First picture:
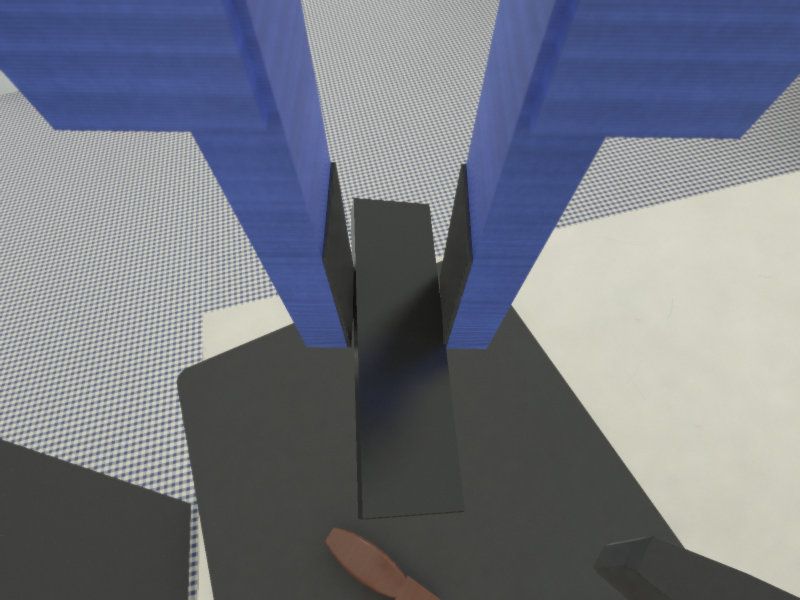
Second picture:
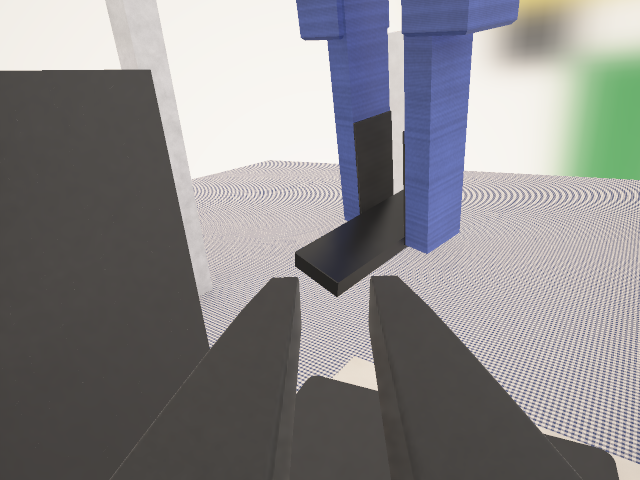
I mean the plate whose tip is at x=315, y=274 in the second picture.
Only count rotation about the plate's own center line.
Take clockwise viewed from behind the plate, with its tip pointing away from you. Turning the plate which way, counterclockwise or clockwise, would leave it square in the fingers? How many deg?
clockwise, 12°
